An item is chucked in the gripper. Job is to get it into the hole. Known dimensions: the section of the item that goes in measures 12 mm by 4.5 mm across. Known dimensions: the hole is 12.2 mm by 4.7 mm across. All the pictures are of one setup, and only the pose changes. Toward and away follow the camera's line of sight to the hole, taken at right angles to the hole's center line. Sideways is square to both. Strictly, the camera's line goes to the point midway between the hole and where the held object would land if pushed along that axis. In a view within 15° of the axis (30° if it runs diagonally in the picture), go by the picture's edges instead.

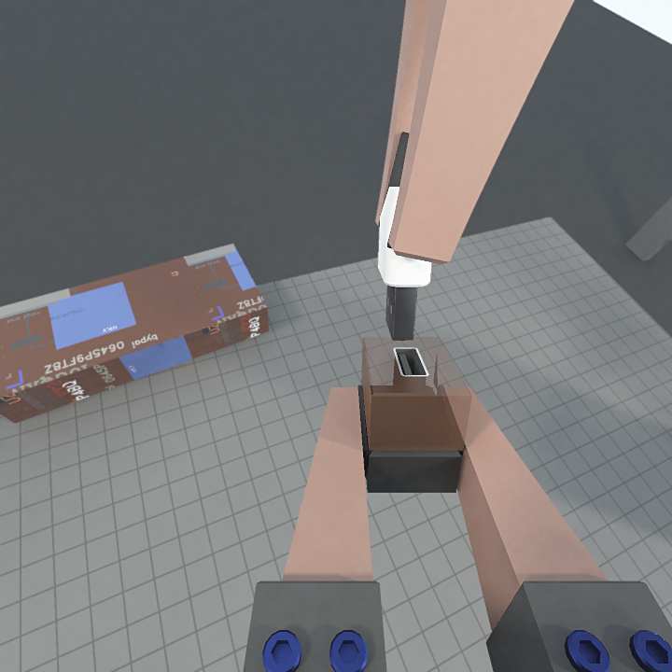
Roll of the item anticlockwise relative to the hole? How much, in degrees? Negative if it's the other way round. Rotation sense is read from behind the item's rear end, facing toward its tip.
0
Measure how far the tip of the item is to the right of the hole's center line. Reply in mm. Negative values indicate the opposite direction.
-2.9
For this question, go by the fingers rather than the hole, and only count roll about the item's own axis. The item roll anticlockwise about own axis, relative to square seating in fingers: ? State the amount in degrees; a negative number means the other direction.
0

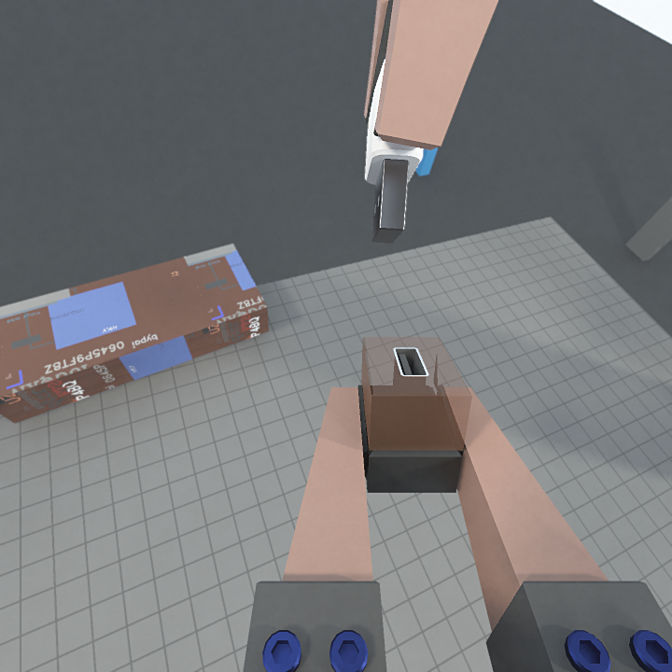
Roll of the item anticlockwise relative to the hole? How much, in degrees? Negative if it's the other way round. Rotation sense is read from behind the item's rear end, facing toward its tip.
0
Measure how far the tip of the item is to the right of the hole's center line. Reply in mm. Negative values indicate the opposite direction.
-6.2
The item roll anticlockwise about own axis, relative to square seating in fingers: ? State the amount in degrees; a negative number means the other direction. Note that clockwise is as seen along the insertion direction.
-2

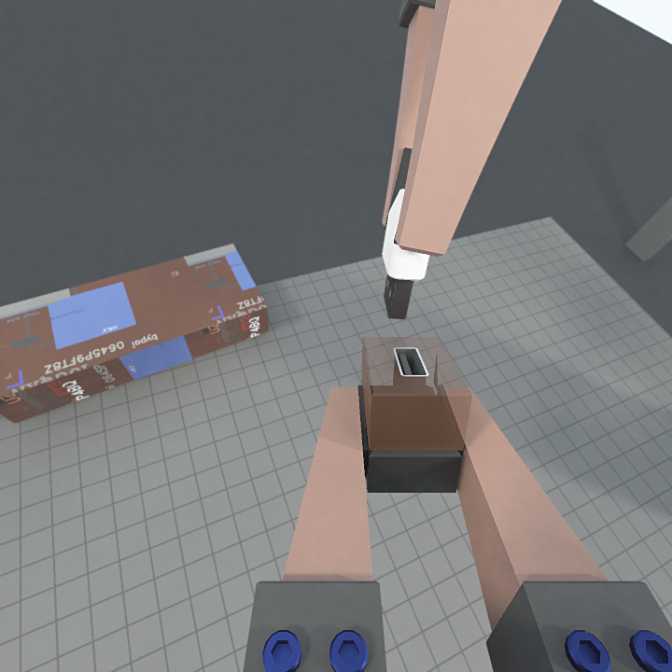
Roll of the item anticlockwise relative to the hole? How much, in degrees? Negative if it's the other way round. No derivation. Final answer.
+1
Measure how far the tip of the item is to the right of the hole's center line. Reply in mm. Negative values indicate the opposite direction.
-4.7
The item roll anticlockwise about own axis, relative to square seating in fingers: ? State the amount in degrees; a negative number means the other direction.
+1

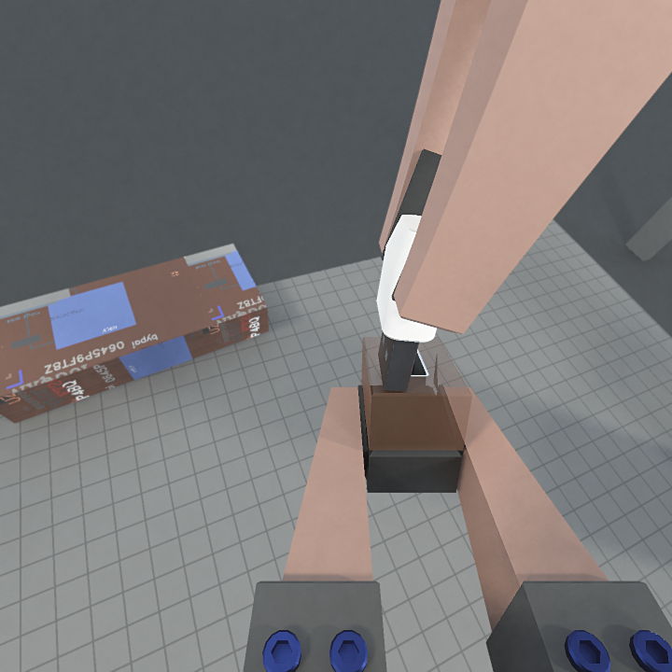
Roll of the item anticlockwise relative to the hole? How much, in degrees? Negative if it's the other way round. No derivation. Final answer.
0
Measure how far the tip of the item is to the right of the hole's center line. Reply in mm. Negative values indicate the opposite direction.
-3.6
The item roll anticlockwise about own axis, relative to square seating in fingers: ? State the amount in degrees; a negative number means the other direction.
0

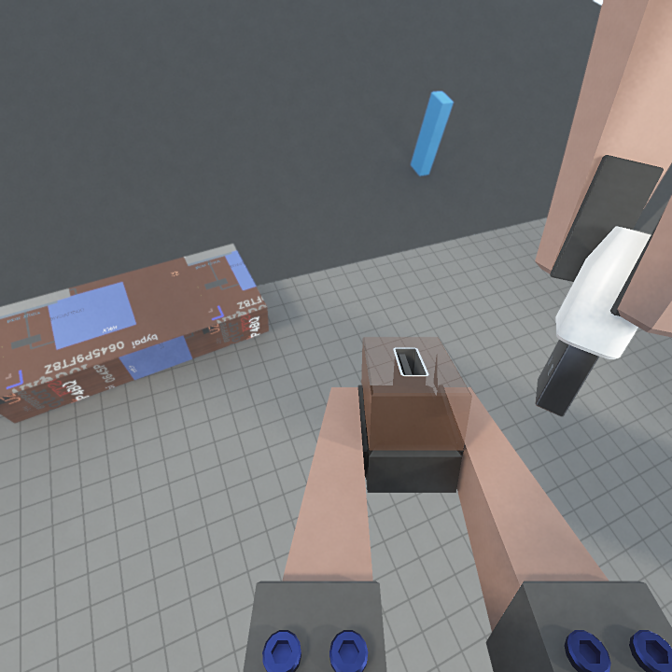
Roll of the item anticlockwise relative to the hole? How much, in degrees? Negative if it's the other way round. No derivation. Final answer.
-29
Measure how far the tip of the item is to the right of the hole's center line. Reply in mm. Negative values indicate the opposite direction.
+26.1
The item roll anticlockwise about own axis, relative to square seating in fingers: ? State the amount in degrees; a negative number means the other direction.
-28

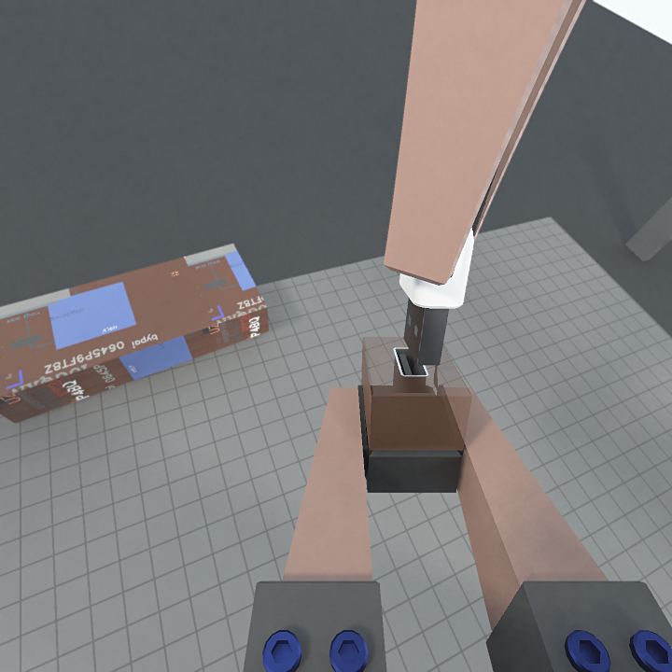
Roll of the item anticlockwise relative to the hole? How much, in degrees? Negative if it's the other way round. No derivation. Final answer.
+3
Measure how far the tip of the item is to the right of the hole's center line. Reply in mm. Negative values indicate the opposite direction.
+2.0
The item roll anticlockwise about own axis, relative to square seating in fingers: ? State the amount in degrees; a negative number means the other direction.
+28

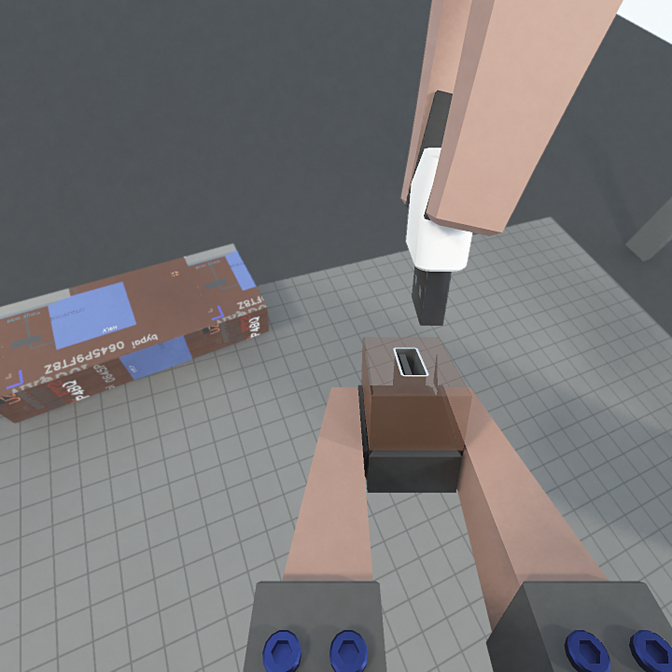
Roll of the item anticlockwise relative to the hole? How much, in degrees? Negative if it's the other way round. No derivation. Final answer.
-1
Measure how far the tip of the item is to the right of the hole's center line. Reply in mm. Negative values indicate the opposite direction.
+2.4
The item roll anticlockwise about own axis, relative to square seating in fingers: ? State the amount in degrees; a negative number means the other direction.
-2

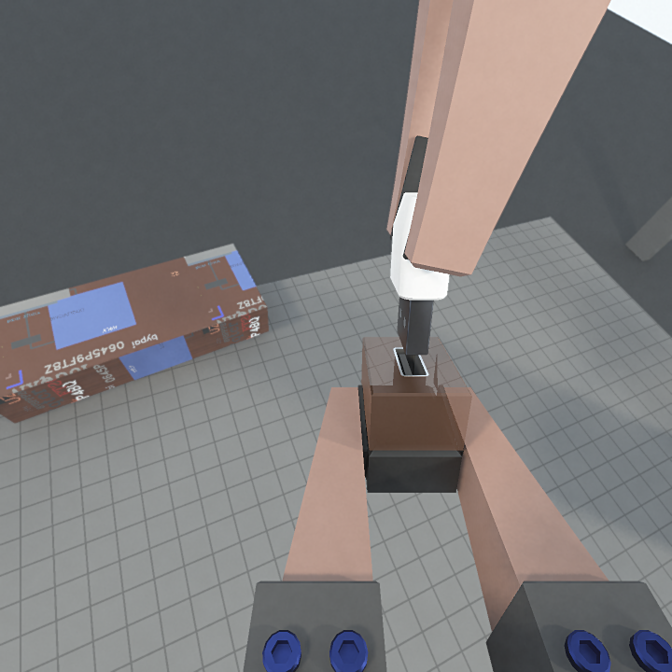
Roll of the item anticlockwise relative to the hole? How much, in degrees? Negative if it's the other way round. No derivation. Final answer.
0
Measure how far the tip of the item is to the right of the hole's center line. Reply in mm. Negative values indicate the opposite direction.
0.0
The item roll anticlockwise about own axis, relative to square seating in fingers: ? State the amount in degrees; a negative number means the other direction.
0
